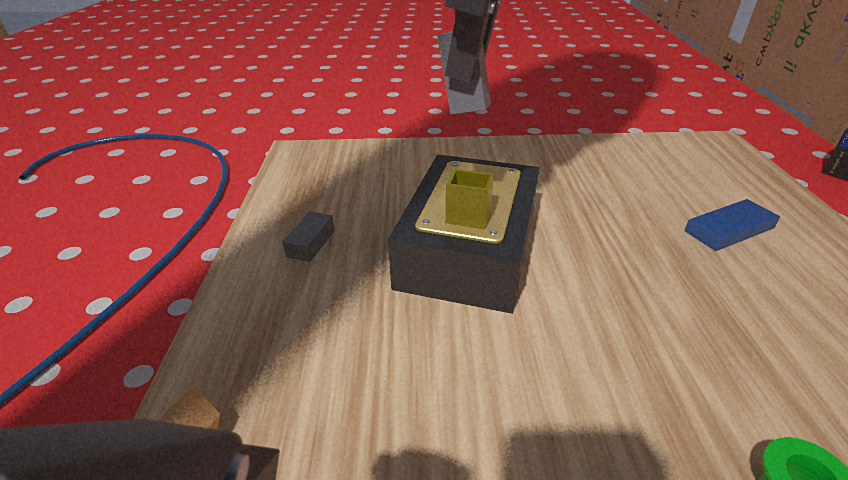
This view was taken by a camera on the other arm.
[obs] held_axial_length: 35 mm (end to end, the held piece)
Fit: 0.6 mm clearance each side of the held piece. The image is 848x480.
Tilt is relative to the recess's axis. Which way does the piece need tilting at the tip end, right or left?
Left

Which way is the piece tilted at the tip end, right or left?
Right

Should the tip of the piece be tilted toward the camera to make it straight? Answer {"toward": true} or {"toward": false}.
{"toward": false}

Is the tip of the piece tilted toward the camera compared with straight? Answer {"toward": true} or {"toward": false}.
{"toward": true}

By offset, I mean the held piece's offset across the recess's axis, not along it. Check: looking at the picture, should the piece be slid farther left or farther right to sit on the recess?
Farther right
